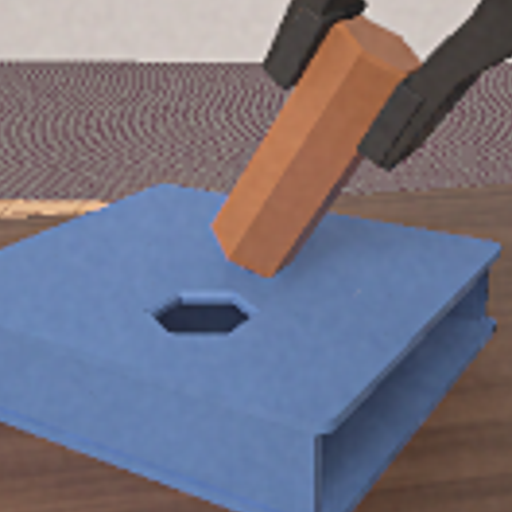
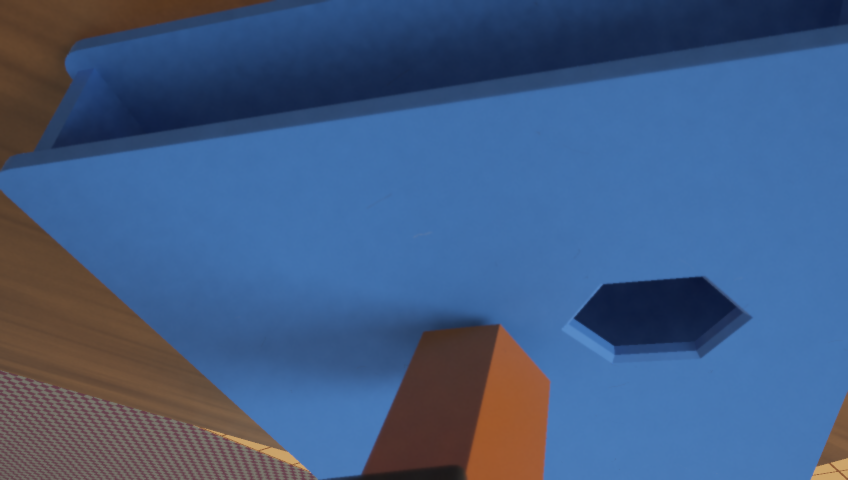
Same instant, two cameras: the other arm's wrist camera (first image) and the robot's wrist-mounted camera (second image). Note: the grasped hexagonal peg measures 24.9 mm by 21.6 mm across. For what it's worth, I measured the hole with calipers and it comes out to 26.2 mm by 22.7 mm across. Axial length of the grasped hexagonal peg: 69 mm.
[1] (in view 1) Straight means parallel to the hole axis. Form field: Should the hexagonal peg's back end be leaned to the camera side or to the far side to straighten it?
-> The back end should be leaned 21° to the far side.

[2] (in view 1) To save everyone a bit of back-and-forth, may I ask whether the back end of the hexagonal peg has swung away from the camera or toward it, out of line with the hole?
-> Toward

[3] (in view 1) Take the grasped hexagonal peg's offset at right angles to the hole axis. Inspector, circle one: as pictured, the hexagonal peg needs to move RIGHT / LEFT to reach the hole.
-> Left

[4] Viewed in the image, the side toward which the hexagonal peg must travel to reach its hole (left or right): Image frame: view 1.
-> Left

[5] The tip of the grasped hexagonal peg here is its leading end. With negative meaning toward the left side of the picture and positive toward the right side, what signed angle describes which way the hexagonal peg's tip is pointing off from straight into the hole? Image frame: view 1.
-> -27°

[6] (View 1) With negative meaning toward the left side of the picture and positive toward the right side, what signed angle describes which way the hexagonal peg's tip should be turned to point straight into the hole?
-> +27°

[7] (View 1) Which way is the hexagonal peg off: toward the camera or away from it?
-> Away from the camera, 26.5 mm.

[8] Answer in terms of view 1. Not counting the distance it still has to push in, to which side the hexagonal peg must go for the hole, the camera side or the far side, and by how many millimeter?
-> To the camera side, 26.5 mm.
